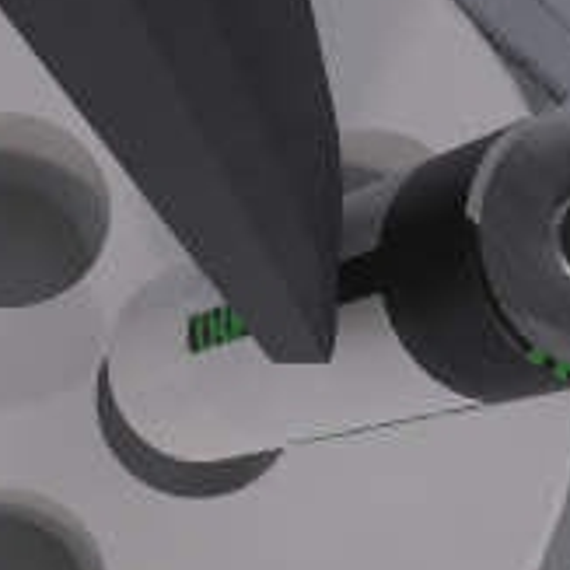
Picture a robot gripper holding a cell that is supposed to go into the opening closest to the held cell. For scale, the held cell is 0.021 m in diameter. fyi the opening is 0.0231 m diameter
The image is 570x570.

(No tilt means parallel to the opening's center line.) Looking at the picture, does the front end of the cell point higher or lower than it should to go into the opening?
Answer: higher
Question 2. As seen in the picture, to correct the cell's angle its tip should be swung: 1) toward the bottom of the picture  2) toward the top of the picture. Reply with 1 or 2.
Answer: 1
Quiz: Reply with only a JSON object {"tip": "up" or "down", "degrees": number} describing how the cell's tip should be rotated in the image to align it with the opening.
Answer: {"tip": "down", "degrees": 2}
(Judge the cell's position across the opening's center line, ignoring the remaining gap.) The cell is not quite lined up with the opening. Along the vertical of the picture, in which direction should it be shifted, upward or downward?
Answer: Downward
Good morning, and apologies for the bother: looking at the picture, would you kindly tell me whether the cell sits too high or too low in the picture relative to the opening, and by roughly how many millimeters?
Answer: Too high, by 1.5 mm
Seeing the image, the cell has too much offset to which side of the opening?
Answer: The left
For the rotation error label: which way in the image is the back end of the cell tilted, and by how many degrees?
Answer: Right, 17°
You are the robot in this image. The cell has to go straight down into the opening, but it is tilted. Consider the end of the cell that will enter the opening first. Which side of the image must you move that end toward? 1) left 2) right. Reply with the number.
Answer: 2
